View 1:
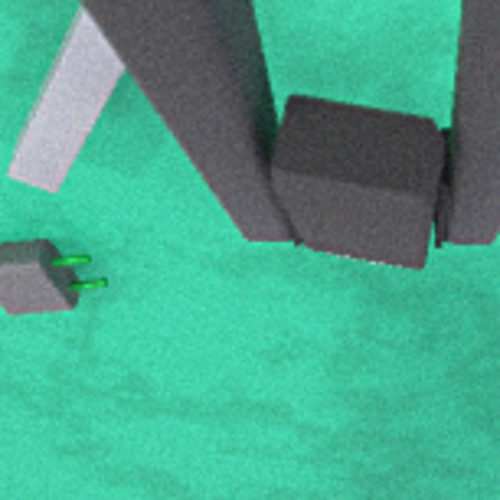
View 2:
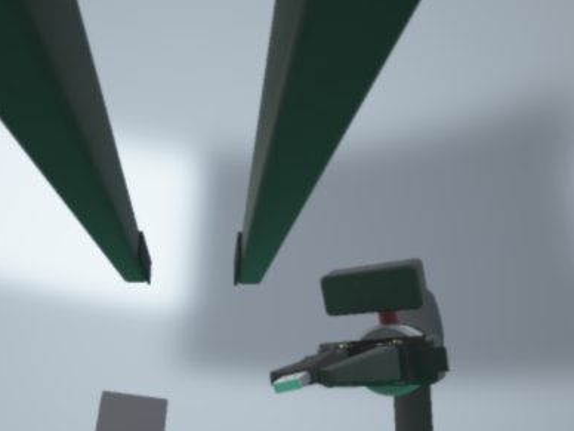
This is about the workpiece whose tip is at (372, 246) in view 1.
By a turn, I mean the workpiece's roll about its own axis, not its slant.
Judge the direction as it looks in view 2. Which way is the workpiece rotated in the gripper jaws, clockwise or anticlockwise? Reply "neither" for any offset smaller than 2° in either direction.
anticlockwise
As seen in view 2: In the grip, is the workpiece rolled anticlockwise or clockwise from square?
anticlockwise
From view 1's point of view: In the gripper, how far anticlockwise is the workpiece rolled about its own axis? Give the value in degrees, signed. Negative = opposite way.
-10
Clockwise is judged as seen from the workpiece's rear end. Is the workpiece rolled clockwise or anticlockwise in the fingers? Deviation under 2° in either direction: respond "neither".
clockwise
